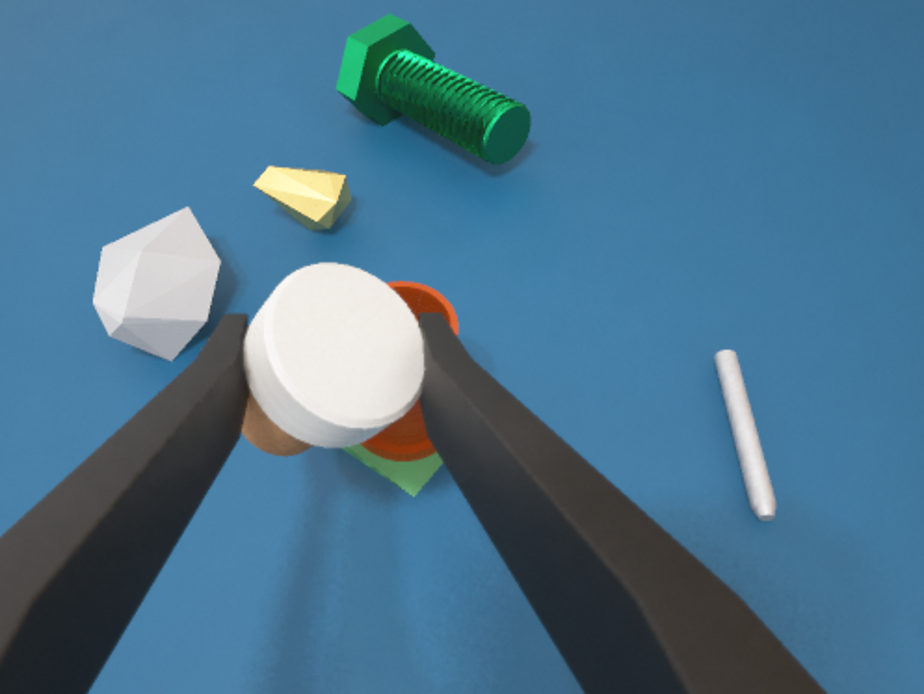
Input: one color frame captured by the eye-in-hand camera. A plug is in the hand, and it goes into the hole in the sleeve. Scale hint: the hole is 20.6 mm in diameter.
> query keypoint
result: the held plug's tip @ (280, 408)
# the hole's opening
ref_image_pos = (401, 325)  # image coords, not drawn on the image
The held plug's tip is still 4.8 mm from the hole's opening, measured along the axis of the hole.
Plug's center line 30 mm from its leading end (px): (347, 343)
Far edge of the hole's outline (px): (393, 286)
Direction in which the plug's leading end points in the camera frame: [-0.41, 0.42, 0.81]
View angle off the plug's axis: 29°
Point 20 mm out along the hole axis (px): (400, 262)
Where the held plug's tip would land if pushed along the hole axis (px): (283, 420)
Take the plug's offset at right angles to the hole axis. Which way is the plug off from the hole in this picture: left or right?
left
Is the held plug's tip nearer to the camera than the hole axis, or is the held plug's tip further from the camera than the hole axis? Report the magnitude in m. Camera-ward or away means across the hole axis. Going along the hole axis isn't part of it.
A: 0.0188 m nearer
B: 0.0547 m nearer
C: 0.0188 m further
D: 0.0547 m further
A
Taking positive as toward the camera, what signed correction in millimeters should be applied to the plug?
-18.8 mm
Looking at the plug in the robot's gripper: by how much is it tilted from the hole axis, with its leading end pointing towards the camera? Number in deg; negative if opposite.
-12
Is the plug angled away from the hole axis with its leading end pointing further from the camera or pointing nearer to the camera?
Further
